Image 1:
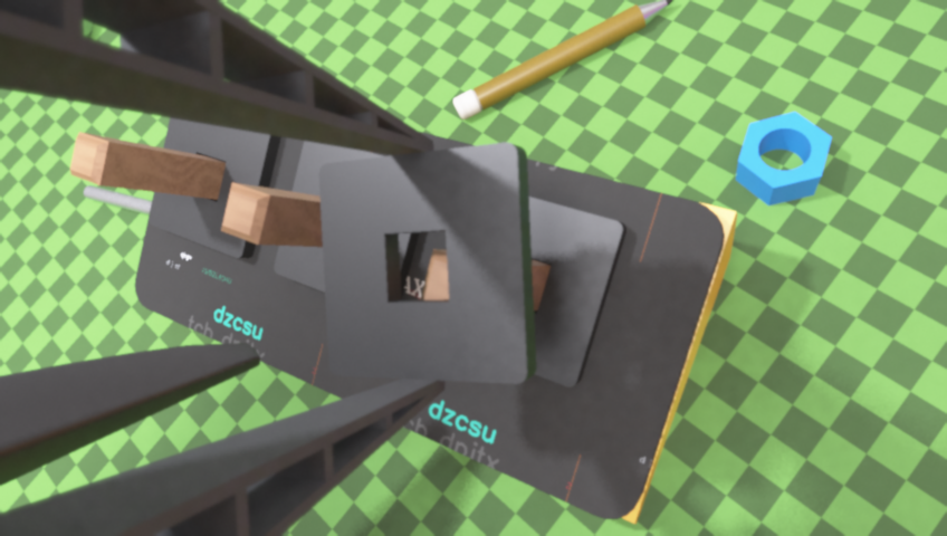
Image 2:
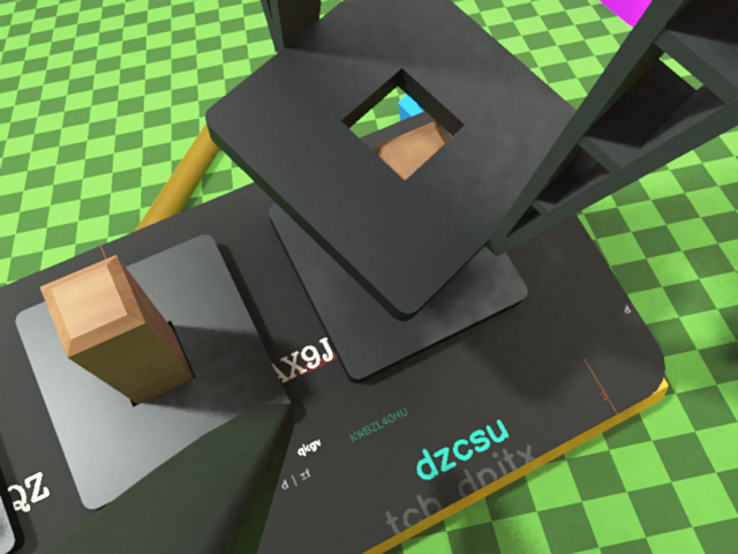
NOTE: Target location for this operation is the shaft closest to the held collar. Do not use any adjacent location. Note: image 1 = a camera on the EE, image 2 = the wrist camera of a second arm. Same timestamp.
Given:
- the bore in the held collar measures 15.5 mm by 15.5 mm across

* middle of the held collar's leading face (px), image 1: (429, 265)
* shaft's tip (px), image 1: (447, 285)
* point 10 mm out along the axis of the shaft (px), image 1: (426, 287)
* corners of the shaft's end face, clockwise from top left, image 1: (434, 259), (471, 271), (459, 312), (423, 299)
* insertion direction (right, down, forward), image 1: [0.41, 0.00, 0.91]
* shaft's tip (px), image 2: (424, 157)
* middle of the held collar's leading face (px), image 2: (399, 139)
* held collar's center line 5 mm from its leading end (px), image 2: (402, 126)
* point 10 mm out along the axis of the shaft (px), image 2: (432, 130)
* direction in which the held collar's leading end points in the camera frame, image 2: [-0.08, 0.28, 0.96]
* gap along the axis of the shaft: 3.8 mm
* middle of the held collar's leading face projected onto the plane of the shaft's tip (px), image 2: (396, 149)
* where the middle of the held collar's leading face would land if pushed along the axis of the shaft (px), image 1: (436, 265)
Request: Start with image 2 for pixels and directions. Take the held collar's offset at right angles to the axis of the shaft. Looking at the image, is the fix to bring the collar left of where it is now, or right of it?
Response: The fix is to bring it right.
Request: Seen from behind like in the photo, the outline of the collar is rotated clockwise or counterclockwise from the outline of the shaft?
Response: counterclockwise
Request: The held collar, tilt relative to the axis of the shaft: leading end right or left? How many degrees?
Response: left, 2°
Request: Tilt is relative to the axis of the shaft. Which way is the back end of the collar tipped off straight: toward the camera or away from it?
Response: The back end is tipped toward the camera.
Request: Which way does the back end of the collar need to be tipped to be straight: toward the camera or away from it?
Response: The back end needs to be tipped away from the camera.
